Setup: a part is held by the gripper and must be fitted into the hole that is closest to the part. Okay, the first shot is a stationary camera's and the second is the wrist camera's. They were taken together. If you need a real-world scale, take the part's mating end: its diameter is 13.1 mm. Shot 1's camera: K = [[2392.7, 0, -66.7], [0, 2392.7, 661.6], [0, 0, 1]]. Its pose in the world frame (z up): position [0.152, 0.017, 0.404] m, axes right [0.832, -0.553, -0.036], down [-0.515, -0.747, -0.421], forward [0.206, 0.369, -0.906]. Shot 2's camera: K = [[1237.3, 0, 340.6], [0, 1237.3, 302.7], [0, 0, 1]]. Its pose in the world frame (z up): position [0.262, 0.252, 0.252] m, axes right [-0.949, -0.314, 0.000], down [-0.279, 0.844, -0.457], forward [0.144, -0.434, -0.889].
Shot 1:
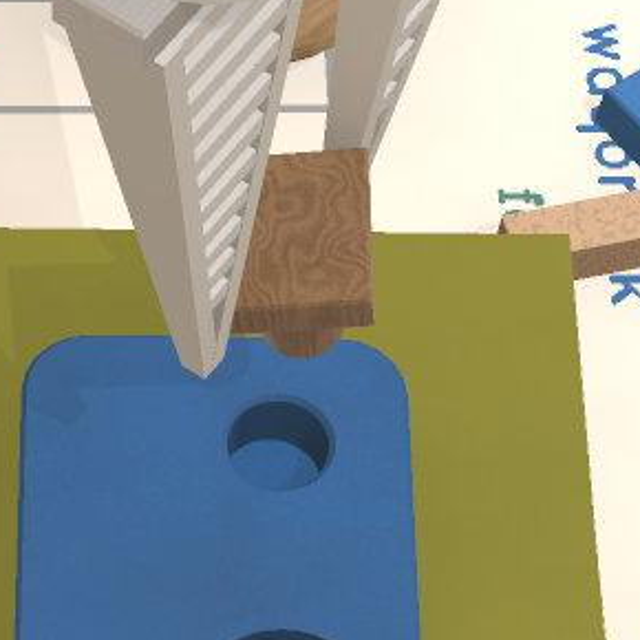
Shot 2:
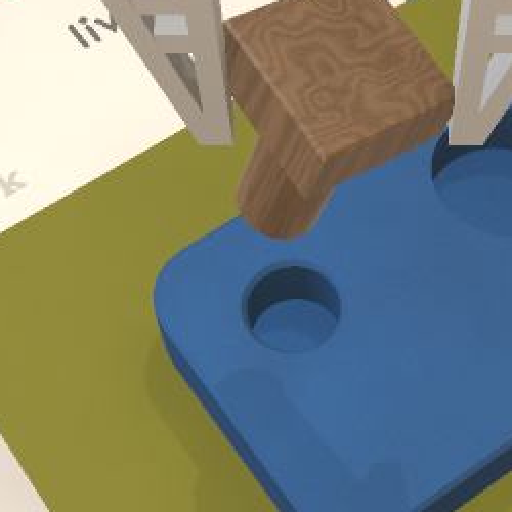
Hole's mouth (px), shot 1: (278, 442)
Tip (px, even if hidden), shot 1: (303, 322)
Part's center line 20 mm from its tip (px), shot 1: (294, 275)
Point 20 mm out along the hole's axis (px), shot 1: (290, 378)
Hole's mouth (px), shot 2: (293, 305)
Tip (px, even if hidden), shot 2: (275, 207)
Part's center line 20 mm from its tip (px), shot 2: (309, 136)
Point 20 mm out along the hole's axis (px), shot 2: (289, 249)
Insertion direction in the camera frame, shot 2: [0.00, 0.46, 0.89]
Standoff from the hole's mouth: 33.8 mm
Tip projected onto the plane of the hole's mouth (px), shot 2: (284, 307)
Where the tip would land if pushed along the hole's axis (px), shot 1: (282, 433)

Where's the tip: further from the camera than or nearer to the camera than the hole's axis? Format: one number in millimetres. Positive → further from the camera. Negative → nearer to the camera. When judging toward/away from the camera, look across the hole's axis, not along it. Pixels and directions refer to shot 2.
-0.2

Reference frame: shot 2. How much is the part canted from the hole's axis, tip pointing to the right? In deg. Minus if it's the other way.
-16

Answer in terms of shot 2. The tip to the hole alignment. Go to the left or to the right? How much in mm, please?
Right, 1.7 mm

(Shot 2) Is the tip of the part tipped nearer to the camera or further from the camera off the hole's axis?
Further

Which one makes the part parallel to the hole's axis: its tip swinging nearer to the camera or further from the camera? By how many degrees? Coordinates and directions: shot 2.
Nearer, 2°
